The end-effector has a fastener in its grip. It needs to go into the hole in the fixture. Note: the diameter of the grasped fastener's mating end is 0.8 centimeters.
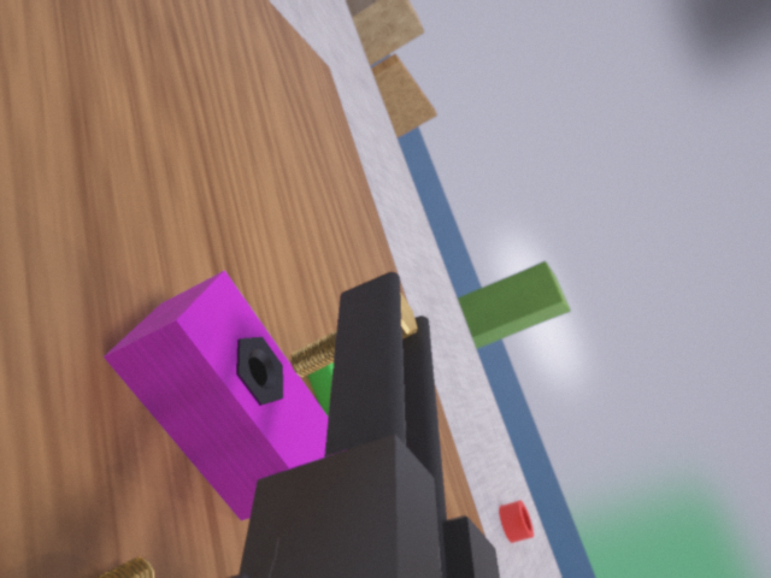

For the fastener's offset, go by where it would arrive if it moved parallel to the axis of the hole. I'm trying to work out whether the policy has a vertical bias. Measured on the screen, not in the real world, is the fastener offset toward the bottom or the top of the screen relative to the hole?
Bottom
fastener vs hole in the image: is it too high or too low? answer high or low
low
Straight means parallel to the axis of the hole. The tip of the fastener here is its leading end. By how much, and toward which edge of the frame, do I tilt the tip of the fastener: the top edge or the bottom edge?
3.2° toward the top edge
